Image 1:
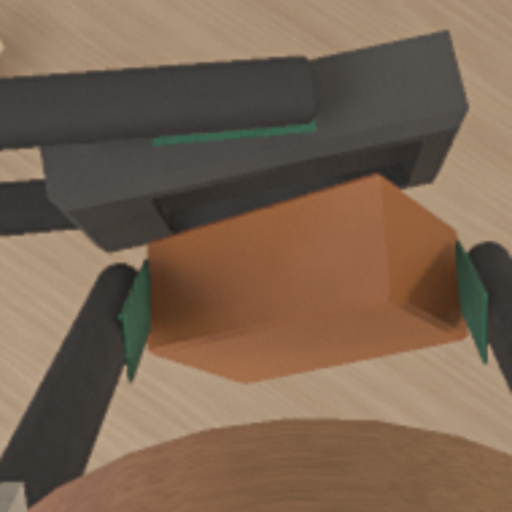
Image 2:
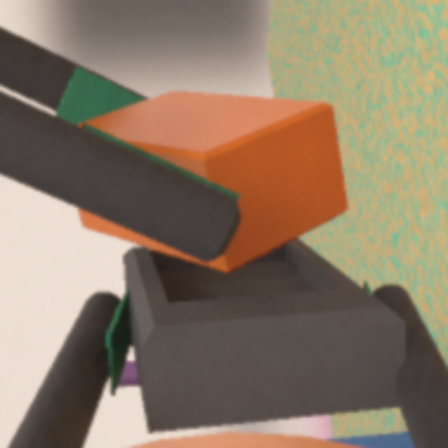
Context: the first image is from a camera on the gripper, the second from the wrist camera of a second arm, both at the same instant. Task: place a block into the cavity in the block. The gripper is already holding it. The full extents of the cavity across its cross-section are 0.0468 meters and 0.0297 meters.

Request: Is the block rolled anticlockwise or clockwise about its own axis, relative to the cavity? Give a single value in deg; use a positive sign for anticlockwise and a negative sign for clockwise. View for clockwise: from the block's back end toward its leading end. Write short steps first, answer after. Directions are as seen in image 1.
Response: Across its leading end, its midline runs from (200, 261) to (415, 201)
Matched to the cavity, that would run from (176, 240) to (427, 225)
So it's rolled about 30° anticlockwise
Answer: 30
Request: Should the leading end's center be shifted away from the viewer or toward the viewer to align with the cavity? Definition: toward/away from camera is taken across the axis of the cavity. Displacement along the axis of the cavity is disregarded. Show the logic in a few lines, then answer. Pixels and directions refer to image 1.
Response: Image 1: leading end at (301, 232), cavity at (289, 191)
Image 2: leading end at (209, 222), cavity at (234, 267)
Let g be the gap along the axis, d the offset away from image 1's camera, and s the offset to the right in image 1
s ≈ 0.6 mm
In image 1 it looks 7.5 mm out along the axis: 0.97 g + 0.24 d = 7.5
In image 2 it looks -4.4 mm across the axis (right is positive): 0.98 d - 0.19 s = -4.4
Solving: g = 8.8 mm, d = -4.4 mm
Answer: Away
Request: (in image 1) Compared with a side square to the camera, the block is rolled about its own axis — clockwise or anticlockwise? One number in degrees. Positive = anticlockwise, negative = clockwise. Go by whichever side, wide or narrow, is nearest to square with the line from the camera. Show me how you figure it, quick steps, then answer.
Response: Across its leading end, its midline runs from (200, 261) to (415, 201)
Square to the camera, that would run from (176, 239) to (427, 225)
So it's rolled about 31° anticlockwise
Answer: 31
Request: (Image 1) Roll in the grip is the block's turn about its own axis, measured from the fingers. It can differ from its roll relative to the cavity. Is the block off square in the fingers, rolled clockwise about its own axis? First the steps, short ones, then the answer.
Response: Across its leading end, its midline runs from (200, 261) to (415, 201)
Square in the fingers, that would run from (176, 240) to (427, 225)
So it's rolled about 30° anticlockwise
Answer: No
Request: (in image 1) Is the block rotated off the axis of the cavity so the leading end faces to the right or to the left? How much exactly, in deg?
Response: 9 degrees right
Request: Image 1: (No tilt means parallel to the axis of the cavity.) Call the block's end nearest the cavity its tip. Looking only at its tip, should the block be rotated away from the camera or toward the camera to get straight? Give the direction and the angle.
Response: Toward the camera, 10°
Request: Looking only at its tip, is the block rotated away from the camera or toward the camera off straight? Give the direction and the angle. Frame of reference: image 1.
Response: Away from the camera, 10°
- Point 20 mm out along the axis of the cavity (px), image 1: (313, 299)
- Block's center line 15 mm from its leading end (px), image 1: (306, 315)
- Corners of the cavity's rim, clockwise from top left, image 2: (148, 249), (284, 239), (343, 288), (168, 303)
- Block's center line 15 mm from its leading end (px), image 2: (193, 147)
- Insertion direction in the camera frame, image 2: [0.04, 0.98, 0.21]
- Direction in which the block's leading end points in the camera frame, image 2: [0.18, 0.90, 0.39]
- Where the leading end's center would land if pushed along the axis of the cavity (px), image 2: (211, 268)
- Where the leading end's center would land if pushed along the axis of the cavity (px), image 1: (290, 184)
